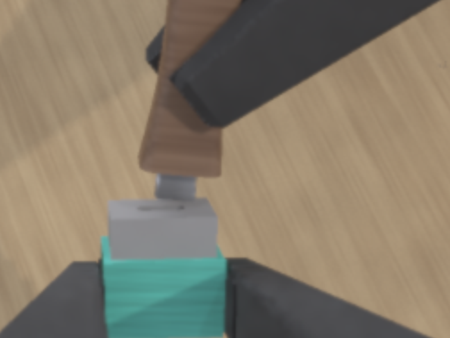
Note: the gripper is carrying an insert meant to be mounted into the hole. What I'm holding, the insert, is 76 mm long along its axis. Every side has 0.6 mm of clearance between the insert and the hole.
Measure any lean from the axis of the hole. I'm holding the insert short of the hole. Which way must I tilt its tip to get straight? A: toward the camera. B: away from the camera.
A

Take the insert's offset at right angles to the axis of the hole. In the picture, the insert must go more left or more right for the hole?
More left

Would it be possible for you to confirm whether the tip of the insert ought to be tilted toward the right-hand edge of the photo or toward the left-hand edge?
It ought to be tilted toward the right-hand edge.

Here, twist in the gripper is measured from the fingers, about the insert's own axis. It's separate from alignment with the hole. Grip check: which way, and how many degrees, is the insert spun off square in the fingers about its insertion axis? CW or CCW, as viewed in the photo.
CW 15°

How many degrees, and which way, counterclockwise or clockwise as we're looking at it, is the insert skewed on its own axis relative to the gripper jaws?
15 degrees clockwise

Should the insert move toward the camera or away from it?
toward

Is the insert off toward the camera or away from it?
away
